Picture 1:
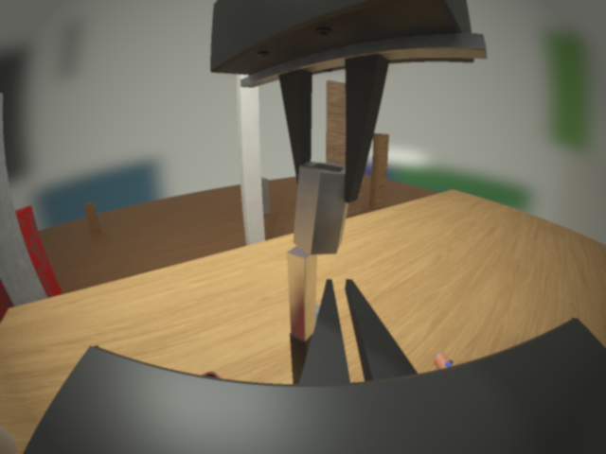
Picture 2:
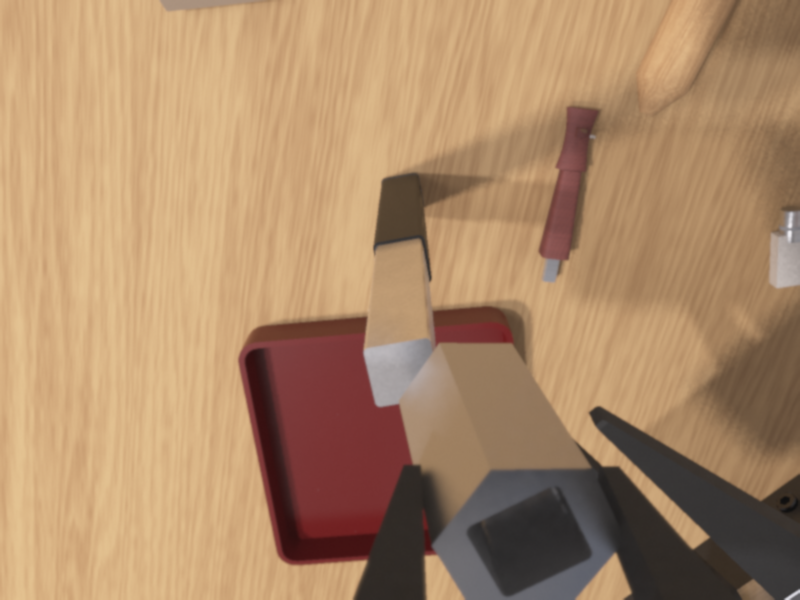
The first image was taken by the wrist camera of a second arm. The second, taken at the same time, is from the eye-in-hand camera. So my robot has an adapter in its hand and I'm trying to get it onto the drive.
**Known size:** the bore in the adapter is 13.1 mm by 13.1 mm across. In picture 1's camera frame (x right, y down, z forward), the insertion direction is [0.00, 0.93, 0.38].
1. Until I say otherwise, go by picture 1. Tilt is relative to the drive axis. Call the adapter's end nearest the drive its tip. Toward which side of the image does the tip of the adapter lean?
Left
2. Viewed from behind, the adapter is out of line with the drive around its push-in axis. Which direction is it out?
Counterclockwise
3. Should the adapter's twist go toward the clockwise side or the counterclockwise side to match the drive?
clockwise
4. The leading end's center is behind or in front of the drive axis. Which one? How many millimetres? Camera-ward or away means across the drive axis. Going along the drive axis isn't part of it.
8.7 mm in front
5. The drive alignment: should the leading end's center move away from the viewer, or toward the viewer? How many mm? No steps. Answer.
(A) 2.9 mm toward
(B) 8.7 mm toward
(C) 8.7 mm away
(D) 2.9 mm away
C
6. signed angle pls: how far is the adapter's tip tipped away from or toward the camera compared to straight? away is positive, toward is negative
+4°
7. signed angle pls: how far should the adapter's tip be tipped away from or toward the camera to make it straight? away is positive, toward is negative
-4°
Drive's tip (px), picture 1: [302, 250]
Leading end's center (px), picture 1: [317, 243]
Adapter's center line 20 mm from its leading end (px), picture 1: [322, 206]
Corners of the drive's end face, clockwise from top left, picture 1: [286, 252], [299, 243], [318, 249], [305, 258]
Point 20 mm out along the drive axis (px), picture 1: [302, 216]
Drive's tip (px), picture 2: [402, 373]
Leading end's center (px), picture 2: [469, 399]
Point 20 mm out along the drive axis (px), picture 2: [402, 429]
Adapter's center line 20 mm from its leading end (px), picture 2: [496, 462]
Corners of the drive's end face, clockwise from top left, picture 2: [362, 348], [429, 337], [441, 396], [376, 407]
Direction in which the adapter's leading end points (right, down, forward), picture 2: [-0.11, -0.35, 0.93]
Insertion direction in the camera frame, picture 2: [0.00, -0.38, 0.93]
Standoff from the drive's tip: 9.2 mm
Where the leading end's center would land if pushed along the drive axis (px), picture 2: [465, 375]
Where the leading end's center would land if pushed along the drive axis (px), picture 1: [317, 258]
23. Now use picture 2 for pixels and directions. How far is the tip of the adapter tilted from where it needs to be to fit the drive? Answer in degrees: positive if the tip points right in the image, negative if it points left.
-7°
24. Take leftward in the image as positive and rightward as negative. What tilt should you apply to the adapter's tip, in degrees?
-7°
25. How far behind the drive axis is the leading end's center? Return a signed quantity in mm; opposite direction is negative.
1.7
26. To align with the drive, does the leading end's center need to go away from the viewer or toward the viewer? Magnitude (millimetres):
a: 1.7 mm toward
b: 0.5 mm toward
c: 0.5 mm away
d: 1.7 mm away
a
